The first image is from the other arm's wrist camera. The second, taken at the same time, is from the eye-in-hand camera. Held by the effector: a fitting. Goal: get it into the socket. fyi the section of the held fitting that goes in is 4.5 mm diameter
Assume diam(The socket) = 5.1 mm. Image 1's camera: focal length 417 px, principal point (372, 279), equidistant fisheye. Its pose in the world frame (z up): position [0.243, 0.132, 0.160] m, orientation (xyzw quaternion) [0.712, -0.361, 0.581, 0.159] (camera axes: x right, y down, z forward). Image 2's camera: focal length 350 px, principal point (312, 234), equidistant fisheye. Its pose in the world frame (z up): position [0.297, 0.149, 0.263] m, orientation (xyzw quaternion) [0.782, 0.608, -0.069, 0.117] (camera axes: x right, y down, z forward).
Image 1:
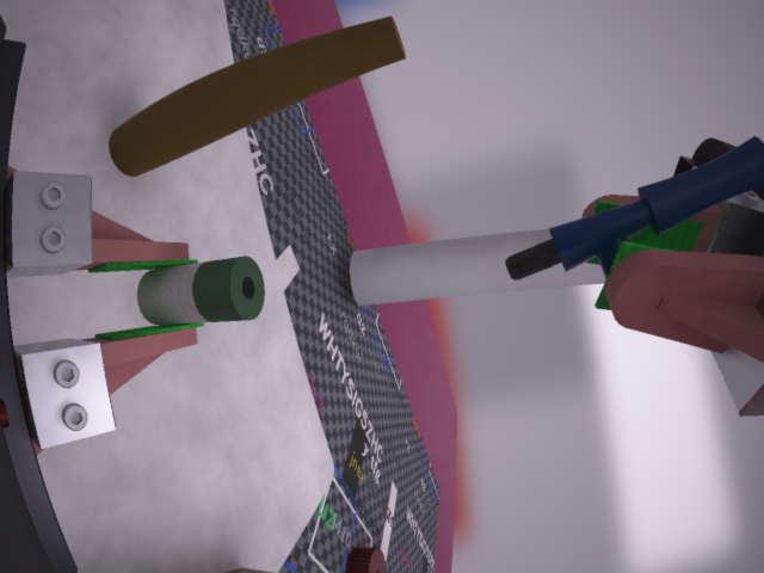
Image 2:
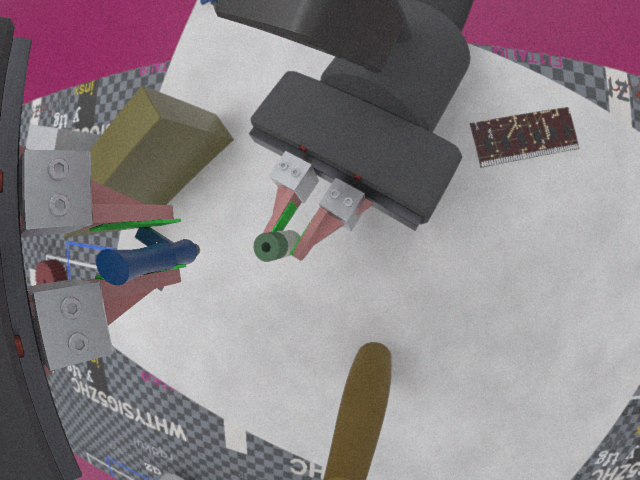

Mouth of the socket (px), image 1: (248, 288)
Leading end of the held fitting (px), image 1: (509, 270)
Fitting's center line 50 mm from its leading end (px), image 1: (753, 164)
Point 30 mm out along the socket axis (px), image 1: (381, 275)
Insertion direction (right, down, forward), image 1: [-0.96, 0.09, 0.27]
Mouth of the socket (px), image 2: (266, 247)
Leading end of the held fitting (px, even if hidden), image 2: (194, 249)
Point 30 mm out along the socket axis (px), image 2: (231, 254)
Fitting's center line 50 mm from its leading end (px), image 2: (118, 265)
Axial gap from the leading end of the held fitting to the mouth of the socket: 54 mm
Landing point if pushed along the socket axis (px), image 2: (267, 239)
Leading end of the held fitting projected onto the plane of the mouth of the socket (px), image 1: (239, 294)
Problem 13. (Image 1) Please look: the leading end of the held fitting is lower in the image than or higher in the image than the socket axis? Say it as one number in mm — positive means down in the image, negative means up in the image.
1
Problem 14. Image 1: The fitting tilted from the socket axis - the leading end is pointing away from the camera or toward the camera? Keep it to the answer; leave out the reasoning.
Away
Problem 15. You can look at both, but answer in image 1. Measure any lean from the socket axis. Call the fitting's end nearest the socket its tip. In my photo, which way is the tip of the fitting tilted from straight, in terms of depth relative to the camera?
Away from the camera
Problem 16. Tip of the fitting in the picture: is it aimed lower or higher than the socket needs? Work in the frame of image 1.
lower
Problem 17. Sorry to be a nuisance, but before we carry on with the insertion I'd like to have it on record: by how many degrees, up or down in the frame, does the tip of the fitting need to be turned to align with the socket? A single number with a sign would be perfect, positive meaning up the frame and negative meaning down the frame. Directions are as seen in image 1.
+16°
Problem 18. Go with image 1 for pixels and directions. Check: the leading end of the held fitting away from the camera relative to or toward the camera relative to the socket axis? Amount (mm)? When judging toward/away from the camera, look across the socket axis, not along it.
Toward, 4 mm
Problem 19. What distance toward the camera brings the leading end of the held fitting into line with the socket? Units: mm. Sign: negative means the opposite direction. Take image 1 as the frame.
-4
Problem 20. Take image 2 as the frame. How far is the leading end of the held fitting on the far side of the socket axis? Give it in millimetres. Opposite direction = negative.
-1
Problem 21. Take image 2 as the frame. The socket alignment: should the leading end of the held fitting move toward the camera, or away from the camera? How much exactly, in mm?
Away, 1 mm
